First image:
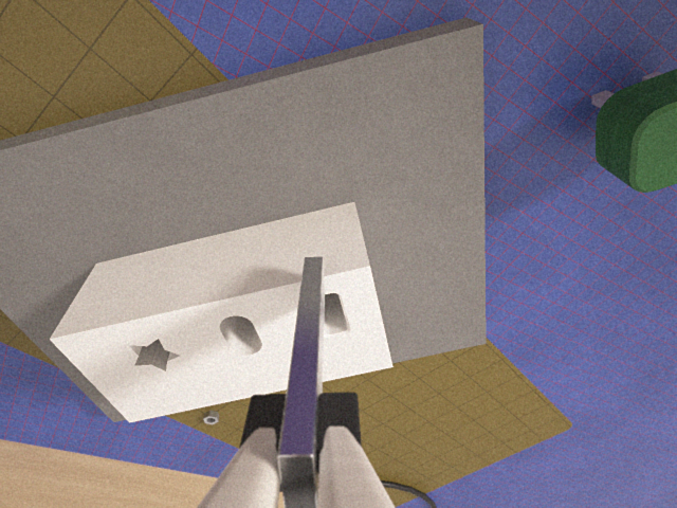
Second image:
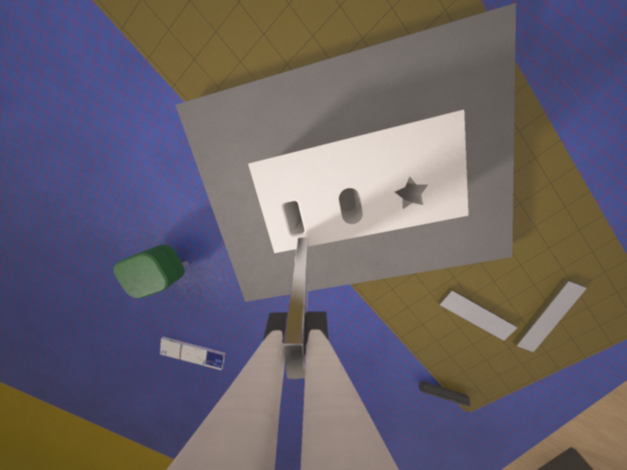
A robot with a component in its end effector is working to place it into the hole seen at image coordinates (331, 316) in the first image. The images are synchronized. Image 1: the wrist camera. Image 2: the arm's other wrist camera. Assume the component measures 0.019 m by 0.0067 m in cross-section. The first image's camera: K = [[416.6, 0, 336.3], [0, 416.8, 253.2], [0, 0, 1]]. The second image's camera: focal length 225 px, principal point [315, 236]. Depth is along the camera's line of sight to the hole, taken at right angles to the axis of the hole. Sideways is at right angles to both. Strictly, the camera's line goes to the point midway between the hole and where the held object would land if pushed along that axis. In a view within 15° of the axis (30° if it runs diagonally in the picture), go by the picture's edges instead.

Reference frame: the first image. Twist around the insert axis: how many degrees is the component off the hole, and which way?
12°, clockwise

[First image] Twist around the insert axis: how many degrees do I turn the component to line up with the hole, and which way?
12°, counterclockwise

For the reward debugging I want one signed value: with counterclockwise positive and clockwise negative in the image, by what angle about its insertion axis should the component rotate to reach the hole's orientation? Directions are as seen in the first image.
12°

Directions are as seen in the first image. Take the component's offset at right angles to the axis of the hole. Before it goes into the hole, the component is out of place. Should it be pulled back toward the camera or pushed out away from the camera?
Pushed out

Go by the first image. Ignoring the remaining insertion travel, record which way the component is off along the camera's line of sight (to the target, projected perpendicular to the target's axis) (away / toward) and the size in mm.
Toward, 21 mm

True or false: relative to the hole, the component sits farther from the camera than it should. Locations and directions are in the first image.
False

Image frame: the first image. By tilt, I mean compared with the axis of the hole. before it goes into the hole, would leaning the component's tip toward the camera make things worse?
no

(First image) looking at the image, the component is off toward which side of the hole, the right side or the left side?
the left side

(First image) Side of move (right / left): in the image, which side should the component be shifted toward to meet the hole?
Right

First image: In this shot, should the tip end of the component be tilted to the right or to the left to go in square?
It should be tilted to the left.
